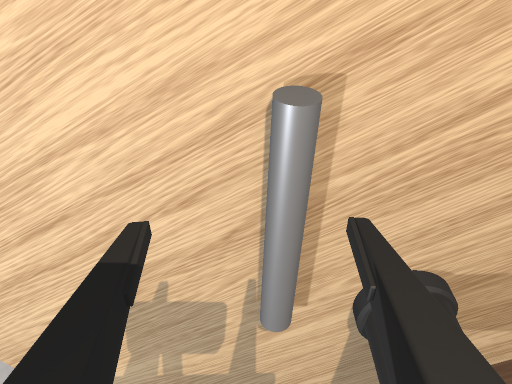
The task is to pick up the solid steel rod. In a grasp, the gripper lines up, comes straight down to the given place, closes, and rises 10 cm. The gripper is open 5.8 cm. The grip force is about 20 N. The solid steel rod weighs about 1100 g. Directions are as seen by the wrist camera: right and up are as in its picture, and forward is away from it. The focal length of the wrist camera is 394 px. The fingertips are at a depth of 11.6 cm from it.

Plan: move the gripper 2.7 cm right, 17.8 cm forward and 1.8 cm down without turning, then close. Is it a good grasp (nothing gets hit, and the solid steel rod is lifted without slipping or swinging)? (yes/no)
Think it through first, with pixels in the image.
Open fingertips: [251, 230] and [328, 228]
Their height above the table: 1.1 cm
Way in: clear.
The fingers overlap it by 1.8 cm from their tips.
Width at the pads: 2.8 cm
Once gripped, the pads press on it head-on.
Weight: about 1100 g
Center of mass: [284, 231], 0.2 cm horizontally from the middle of where it's gripped
The pads can hold that.
Answer: yes

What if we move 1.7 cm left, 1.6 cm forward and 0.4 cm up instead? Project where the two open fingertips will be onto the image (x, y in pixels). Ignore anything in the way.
[111, 211] and [284, 208]

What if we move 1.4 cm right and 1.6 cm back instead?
[189, 233] and [417, 228]

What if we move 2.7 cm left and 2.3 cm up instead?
[59, 148] and [256, 145]
